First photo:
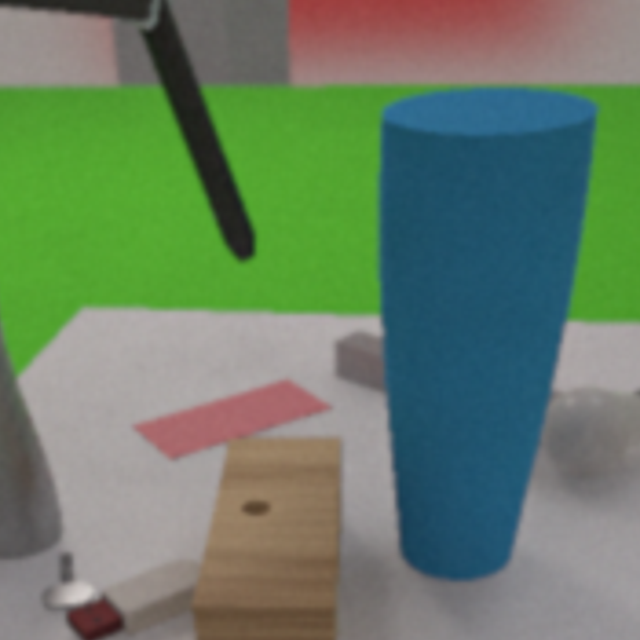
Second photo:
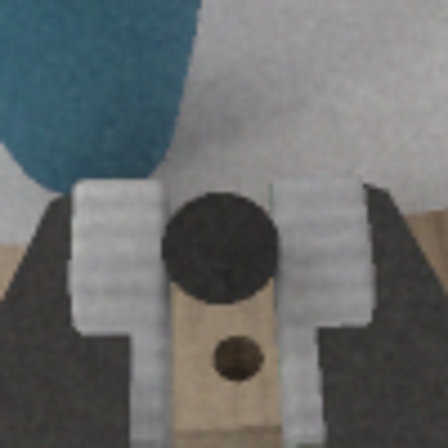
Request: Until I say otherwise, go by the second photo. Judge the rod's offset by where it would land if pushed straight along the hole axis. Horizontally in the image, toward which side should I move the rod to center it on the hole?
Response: The right.

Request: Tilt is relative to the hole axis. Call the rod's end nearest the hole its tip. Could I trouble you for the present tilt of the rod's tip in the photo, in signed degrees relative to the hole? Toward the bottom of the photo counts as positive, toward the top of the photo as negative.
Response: -19°

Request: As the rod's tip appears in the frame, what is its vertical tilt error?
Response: Tip tilted up
